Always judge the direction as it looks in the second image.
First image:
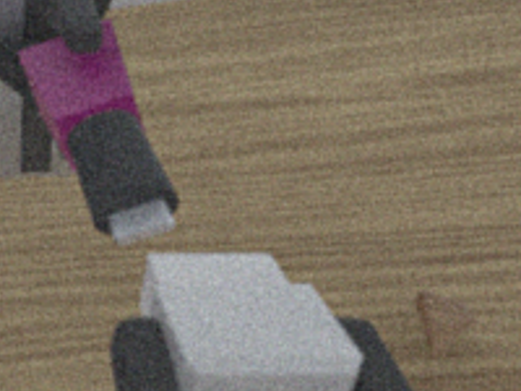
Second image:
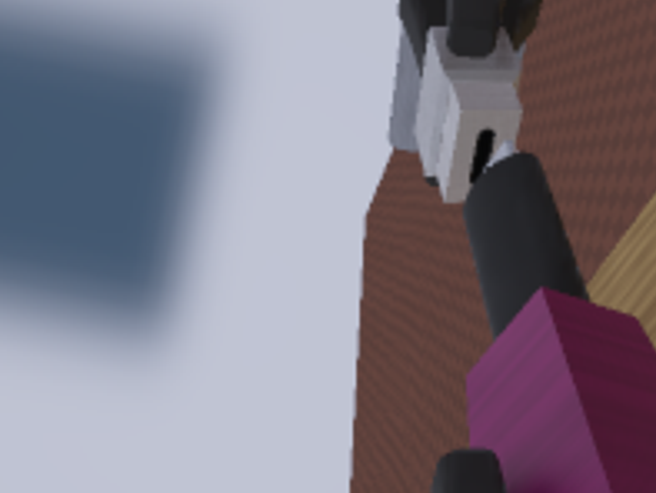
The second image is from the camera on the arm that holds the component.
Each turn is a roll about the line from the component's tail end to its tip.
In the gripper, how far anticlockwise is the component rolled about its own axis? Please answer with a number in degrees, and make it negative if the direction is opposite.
-20
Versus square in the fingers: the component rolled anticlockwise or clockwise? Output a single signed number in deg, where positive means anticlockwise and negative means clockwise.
-20
